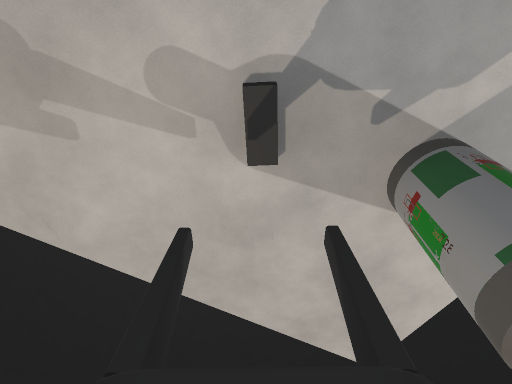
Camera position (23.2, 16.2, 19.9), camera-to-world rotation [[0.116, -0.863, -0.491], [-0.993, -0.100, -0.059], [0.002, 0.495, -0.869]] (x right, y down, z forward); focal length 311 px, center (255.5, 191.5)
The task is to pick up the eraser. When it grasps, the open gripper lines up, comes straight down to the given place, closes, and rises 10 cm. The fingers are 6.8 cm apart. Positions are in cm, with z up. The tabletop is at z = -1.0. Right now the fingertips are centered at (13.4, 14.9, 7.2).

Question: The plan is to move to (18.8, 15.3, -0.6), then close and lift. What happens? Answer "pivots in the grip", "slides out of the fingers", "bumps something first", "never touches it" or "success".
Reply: success
